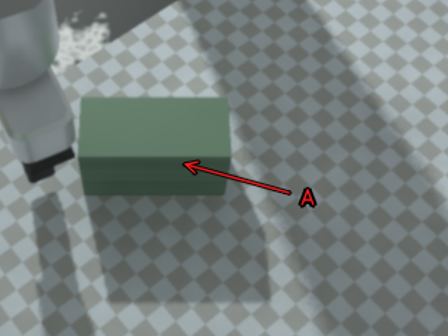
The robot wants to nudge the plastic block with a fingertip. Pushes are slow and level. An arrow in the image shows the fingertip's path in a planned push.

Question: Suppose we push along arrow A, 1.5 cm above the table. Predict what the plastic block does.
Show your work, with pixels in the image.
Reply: The push goes from (289, 192) to (185, 164).
In the image, it goes mostly left.
The center of mass is at (154, 147). Projected to the push's height, it's at (154, 155).
The push's line passes through the center of mass.
Pushing left, through the center of mass, slides it with almost no turn.
Answer: It slides along with almost no turn.
